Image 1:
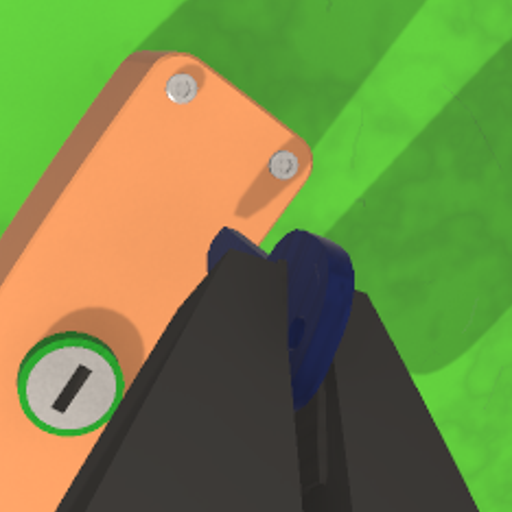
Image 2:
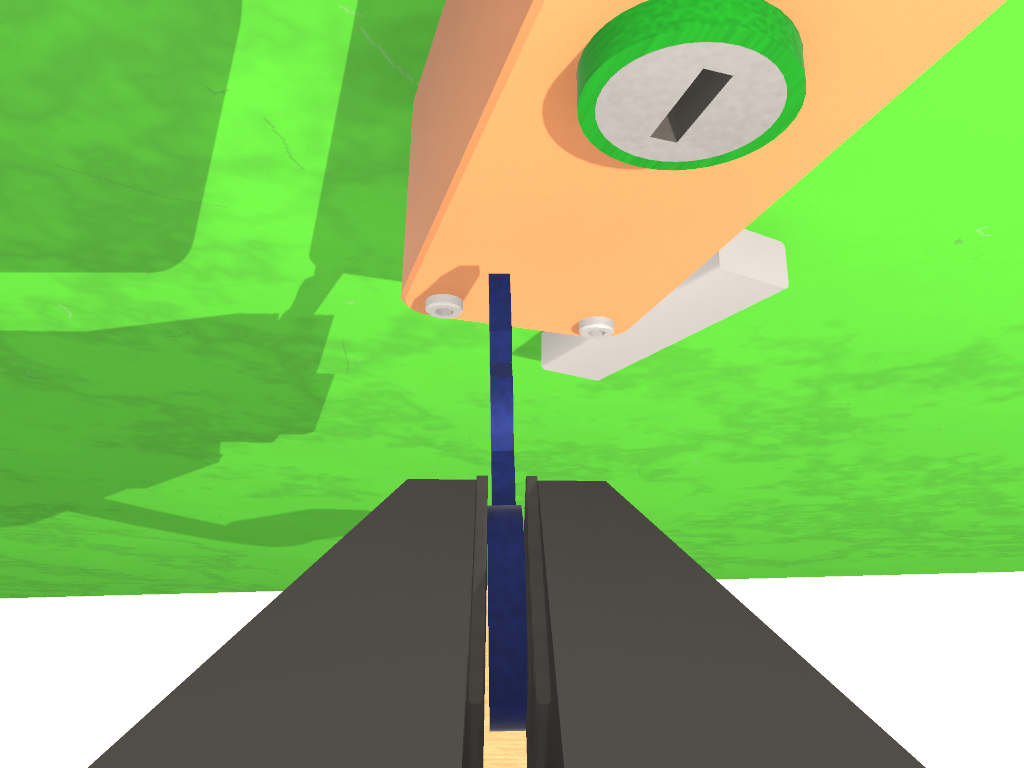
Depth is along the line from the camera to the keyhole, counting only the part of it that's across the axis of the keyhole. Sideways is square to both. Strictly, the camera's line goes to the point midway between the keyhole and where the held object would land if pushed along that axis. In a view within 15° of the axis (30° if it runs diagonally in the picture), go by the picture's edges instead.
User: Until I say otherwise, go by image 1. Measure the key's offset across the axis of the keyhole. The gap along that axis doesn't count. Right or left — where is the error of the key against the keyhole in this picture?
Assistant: Right

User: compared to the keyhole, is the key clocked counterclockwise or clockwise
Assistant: counterclockwise

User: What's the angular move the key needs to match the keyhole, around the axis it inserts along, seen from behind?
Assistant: 16 degrees clockwise

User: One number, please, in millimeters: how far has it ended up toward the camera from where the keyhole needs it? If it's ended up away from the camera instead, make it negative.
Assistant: +8.8 mm

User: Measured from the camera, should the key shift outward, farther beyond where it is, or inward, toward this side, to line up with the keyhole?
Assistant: Outward

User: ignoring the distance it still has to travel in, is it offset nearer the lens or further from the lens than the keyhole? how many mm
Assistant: nearer the lens, 8.8 mm

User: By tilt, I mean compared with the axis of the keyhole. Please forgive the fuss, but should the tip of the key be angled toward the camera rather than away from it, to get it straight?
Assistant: Yes

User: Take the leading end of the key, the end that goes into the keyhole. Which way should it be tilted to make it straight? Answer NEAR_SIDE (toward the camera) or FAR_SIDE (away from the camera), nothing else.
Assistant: NEAR_SIDE

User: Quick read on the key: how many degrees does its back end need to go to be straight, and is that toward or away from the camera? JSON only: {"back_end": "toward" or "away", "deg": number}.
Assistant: {"back_end": "away", "deg": 2}
